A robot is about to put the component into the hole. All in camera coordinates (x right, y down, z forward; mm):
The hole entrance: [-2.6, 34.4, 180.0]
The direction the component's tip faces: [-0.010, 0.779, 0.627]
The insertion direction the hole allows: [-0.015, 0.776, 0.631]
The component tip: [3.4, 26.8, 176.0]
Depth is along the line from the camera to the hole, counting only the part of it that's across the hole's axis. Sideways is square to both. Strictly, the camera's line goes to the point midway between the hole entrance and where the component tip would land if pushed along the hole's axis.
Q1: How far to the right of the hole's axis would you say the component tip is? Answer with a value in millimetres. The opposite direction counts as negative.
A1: +5.9
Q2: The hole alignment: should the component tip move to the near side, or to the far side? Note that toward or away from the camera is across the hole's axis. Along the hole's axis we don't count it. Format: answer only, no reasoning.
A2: near side
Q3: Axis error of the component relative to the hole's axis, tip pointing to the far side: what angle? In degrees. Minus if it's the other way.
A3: -0.2
